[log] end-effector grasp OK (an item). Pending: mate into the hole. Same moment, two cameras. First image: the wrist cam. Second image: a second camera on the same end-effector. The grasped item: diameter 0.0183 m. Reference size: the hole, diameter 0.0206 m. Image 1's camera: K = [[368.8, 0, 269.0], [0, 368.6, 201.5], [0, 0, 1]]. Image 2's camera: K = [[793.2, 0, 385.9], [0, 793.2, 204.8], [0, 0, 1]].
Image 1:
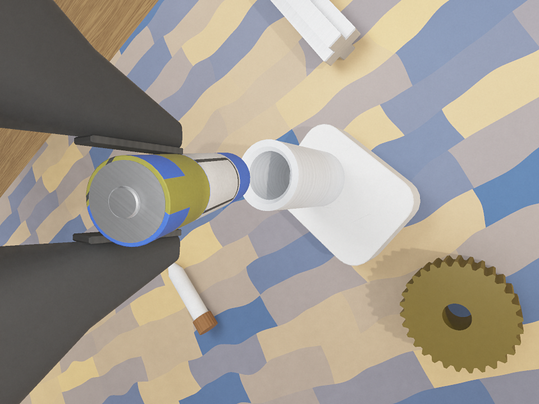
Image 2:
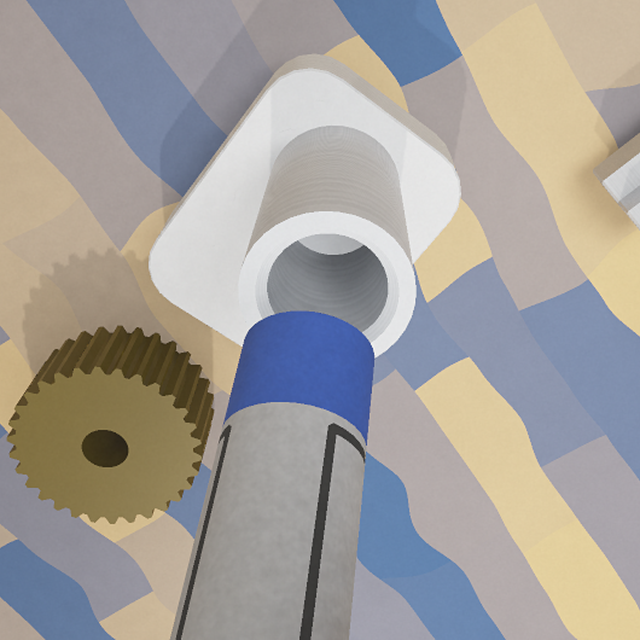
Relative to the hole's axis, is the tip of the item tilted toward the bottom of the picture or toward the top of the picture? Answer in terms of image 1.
up

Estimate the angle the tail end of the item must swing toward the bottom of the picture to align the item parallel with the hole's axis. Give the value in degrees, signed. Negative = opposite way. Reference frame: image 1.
-4.8

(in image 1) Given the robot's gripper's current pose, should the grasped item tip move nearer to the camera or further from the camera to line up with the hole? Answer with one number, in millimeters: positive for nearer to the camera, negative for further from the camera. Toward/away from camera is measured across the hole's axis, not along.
+2.9

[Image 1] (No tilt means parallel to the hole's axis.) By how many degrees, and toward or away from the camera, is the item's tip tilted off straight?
21.2 degrees, away from the camera.

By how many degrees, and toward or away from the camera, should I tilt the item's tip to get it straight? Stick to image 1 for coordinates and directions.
21.2 degrees, toward the camera.

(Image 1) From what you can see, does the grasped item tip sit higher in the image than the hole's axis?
no

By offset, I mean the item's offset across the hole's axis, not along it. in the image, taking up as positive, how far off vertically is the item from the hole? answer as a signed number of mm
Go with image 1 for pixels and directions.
-1.8 mm

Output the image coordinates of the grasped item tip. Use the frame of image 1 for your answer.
(226, 177)

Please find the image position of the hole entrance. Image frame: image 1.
(266, 175)

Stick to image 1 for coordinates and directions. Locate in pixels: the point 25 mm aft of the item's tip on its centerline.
(201, 183)

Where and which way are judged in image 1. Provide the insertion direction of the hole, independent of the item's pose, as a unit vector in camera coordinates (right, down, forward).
[0.53, -0.03, 0.85]

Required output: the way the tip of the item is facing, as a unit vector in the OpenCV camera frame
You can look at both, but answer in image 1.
[0.19, -0.14, 0.97]

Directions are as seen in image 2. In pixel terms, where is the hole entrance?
(327, 293)

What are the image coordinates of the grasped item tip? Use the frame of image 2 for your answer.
(309, 351)

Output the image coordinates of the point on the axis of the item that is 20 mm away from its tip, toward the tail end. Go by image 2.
(286, 485)

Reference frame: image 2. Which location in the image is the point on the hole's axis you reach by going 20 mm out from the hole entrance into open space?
(323, 358)

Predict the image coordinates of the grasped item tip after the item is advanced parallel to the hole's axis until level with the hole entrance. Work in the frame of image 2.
(316, 277)

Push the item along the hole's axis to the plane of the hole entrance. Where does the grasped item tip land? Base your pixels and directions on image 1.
(260, 179)

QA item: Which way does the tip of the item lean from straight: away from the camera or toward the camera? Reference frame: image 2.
The tip leans 21.5° toward the camera.

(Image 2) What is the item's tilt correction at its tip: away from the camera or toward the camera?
The tip needs 21.5° away from the camera.
